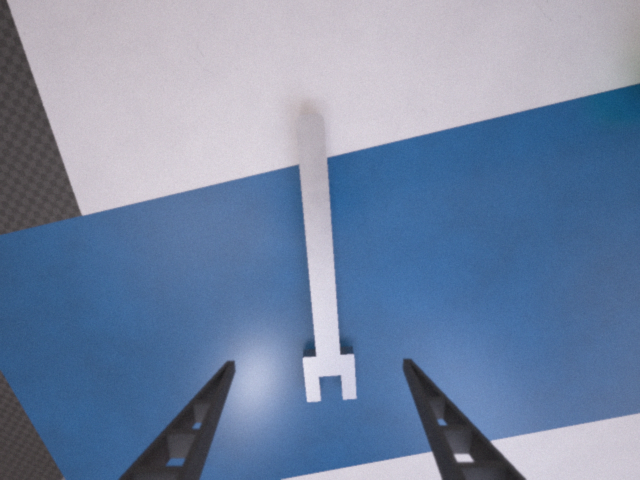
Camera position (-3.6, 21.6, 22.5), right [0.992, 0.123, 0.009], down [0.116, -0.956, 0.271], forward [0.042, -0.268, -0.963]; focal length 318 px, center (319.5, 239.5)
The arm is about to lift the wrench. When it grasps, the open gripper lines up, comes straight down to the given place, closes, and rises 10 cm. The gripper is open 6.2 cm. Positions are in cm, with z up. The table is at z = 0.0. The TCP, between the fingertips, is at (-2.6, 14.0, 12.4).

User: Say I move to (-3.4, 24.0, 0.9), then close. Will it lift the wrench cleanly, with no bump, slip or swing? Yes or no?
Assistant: No
